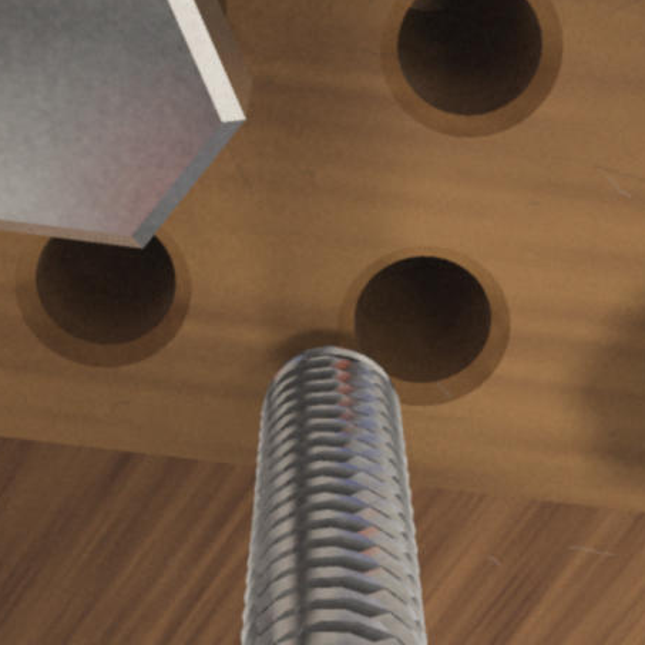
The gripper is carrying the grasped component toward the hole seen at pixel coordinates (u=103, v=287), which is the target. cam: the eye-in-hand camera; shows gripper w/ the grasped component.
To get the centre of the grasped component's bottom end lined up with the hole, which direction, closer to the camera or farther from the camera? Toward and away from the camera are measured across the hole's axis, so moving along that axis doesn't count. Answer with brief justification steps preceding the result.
Tip at [331, 405], hole at [103, 287]
Gap along the axis ≈ 4.8 mm
Pushed straight in, it lands at [330, 386]
Its miss has a component of 63.3 px farther from the camera
Scale that way ≈ 7.86 px/mm
Offset = 63.3 / 7.86 = 8.1 mm
Final answer: closer

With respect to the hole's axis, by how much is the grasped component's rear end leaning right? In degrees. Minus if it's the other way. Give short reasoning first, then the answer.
Tip at [331, 405]
30 mm back along its center line: [333, 558]
If it were straight, that would be at [333, 558]
The difference has a component of 0.2 px left
At about 10.58 px/mm, that's 0.2 / 10.58 = 0.0 mm
Its rear end leans asin(0.0 / 30) = 0° that way
Final answer: 0

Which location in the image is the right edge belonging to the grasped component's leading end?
[392, 415]

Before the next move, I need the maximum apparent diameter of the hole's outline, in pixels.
143 px

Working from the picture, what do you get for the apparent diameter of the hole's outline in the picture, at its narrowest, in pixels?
130 px

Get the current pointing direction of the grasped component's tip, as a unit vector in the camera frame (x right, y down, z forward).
[-0.02, -0.26, 0.97]
